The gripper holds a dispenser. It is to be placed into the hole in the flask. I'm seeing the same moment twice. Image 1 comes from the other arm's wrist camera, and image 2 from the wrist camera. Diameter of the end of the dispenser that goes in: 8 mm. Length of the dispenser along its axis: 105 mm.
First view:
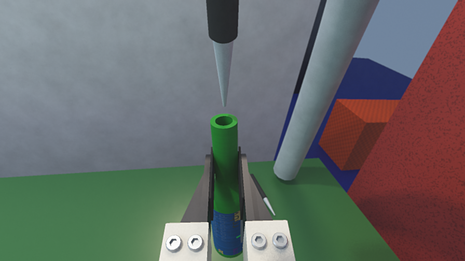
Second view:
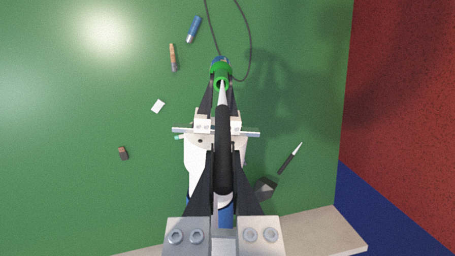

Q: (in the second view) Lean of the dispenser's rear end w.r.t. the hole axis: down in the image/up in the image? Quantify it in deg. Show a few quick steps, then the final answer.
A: Leading end at (222, 80)
50 mm back along its center line: (222, 119)
If it were straight, that would be at (222, 96)
The difference has a component of 24.4 px down in the image
At about 1.44 px/mm, that's 24.4 / 1.44 = 16.9 mm
Its rear end leans asin(16.9 / 50) = 20° that way, so its leading end points up in the image
Final answer: Down, 20 degrees

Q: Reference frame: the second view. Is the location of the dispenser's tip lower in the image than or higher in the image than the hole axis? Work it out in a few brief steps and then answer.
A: Leading end at (222, 80), hole at (221, 84)
Gap along the axis ≈ 5.8 mm
Pushed straight in, it lands at (222, 79)
Its miss has a component of 5.5 px up in the image
Scale that way ≈ 1.15 px/mm
Offset = 5.5 / 1.15 = 4.8 mm
Final answer: Higher

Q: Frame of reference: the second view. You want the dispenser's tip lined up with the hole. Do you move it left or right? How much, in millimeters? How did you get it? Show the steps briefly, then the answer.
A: Leading end at (222, 80), hole at (221, 84)
Gap along the axis ≈ 5.8 mm
Pushed straight in, it lands at (222, 79)
Its miss has a component of 1.2 px right
Scale that way ≈ 1.16 px/mm
Offset = 1.2 / 1.16 = 1.0 mm
Final answer: Left, 1.0 mm

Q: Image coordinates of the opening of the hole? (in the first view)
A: (223, 120)

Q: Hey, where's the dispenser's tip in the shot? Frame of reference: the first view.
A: (224, 105)

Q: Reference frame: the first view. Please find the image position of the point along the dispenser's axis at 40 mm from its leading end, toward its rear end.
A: (223, 32)

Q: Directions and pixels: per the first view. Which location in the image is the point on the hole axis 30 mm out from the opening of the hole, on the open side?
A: (220, 61)

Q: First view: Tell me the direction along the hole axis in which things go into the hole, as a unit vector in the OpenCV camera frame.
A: [0.02, 0.82, 0.58]

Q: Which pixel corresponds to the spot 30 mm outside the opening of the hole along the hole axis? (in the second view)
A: (221, 93)

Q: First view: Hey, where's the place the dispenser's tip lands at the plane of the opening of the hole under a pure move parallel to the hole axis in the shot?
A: (225, 115)
